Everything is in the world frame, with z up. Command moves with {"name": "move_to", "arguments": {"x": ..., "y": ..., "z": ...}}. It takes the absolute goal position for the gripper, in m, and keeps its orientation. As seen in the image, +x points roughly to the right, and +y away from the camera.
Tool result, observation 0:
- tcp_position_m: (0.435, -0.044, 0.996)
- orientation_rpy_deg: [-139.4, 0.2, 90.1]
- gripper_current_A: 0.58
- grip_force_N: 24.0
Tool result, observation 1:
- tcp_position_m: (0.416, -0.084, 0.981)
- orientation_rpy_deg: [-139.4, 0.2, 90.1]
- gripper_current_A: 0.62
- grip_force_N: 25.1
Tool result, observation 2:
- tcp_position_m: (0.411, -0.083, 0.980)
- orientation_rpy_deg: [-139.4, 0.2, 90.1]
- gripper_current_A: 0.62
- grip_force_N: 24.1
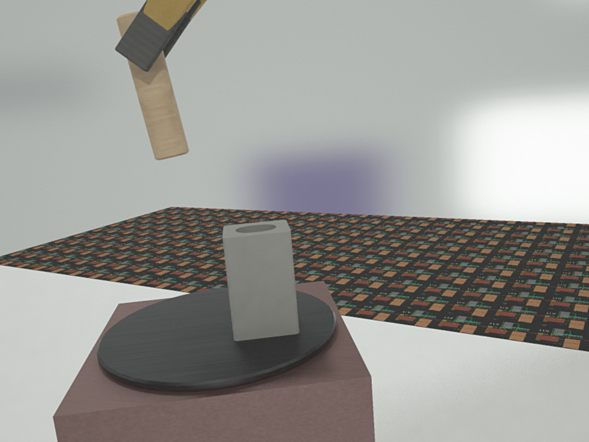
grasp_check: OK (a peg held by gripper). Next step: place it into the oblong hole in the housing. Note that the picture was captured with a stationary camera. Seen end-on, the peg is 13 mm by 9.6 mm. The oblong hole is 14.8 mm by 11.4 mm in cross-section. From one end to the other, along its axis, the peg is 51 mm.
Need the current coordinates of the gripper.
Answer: (0.411, -0.083, 0.980)
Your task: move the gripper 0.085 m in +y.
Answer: {"name": "move_to", "arguments": {"x": 0.411, "y": 0.002, "z": 0.980}}
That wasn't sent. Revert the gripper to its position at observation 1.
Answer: {"name": "move_to", "arguments": {"x": 0.416, "y": -0.084, "z": 0.981}}
